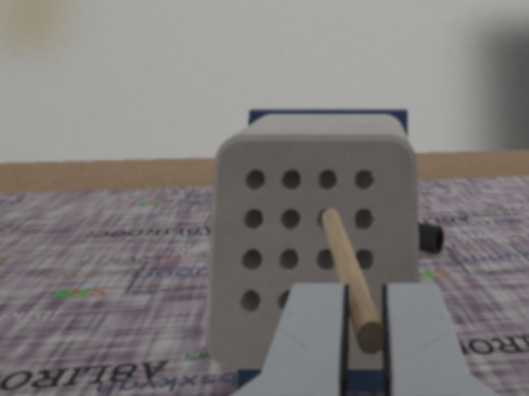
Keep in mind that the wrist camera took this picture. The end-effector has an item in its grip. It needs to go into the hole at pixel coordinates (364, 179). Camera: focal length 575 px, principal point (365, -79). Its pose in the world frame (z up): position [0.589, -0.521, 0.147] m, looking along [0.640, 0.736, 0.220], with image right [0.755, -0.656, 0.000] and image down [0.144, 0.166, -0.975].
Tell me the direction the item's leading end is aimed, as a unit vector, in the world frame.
[0.54, 0.84, -0.01]
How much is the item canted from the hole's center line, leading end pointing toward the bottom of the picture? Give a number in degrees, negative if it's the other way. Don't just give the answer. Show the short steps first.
Leading end at (330, 217)
50 mm back along its center line: (354, 287)
If it were straight, that would be at (314, 292)
The difference has a component of 3.4 px toward the top of the picture
At about 5.86 px/mm, that's 3.4 / 5.86 = 0.6 mm
Its tail end leans asin(0.6 / 50) = 1° that way, so its leading end points toward the bottom of the picture
Answer: 1
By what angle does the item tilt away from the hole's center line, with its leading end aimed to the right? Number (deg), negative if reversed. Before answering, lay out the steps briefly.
Leading end at (330, 217)
50 mm back along its center line: (354, 287)
If it were straight, that would be at (314, 292)
The difference has a component of 39.4 px to the right
At about 5.26 px/mm, that's 39.4 / 5.26 = 7.5 mm
Its tail end leans asin(7.5 / 50) = 9° that way, so its leading end points to the left
Answer: -9
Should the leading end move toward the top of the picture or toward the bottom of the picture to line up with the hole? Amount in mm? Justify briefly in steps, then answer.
Leading end at (330, 217), hole at (364, 179)
Gap along the axis ≈ 10.2 mm
Pushed straight in, it lands at (332, 207)
Its miss has a component of 27.7 px toward the bottom of the picture
Scale that way ≈ 3.68 px/mm
Offset = 27.7 / 3.68 = 7.5 mm
Answer: up, 7.5 mm
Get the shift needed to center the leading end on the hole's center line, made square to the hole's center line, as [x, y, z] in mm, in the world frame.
[6.9, -6.0, 7.5]
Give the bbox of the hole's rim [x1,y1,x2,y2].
[354, 170, 373, 190]
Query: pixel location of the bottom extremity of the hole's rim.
(364, 190)
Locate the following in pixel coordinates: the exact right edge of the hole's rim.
(373, 179)
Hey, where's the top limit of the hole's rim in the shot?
(364, 169)
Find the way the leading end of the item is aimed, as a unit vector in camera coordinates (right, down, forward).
[-0.15, 0.23, 0.96]
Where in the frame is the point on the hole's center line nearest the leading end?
(363, 188)
